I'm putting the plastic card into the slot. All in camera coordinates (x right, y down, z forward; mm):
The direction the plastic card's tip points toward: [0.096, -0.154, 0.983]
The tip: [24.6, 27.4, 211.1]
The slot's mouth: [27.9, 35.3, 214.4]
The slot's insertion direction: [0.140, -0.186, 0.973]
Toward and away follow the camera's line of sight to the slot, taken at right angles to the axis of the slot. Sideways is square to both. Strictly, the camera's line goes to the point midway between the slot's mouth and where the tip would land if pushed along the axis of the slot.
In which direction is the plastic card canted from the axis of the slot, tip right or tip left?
Left
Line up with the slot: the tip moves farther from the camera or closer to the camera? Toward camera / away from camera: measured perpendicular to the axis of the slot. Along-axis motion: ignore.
Farther
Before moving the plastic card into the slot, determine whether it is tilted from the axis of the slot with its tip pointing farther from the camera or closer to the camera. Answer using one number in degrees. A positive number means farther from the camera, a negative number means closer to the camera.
2.0
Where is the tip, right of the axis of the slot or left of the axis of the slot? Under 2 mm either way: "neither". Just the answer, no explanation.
Left
